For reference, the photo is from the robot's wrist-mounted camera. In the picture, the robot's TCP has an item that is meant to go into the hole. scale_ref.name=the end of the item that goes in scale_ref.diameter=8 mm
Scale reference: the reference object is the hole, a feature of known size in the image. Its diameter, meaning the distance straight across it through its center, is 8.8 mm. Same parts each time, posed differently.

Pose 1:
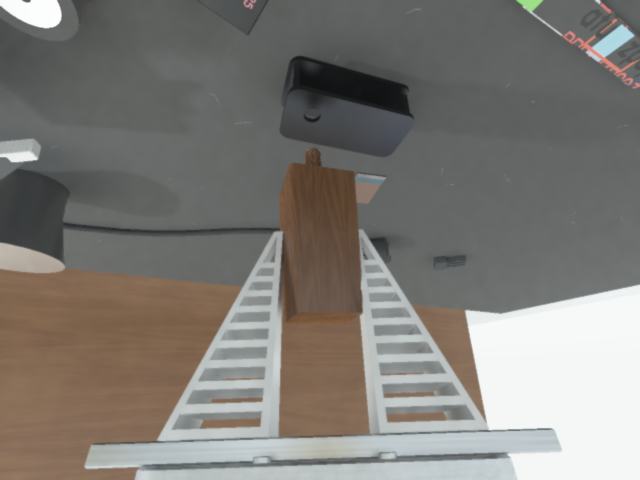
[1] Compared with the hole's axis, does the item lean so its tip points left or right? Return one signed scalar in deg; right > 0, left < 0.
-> -2.7
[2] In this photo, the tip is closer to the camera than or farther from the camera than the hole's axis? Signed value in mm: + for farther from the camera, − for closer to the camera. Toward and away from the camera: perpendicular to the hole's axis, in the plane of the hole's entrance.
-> 7.7
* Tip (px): (312, 152)
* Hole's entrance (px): (312, 115)
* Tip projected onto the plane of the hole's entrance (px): (312, 127)
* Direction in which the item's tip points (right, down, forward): [-0.06, -0.92, 0.40]

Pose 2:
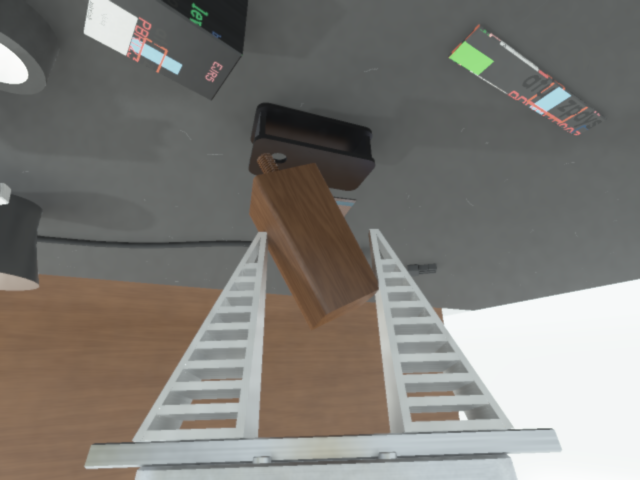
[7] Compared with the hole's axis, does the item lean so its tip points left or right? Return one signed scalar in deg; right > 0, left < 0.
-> -25.5
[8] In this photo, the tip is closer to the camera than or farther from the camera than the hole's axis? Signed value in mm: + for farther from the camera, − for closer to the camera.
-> -8.8
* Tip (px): (264, 158)
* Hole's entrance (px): (278, 158)
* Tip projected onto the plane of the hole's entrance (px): (265, 146)
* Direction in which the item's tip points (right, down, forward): [-0.45, -0.83, 0.32]
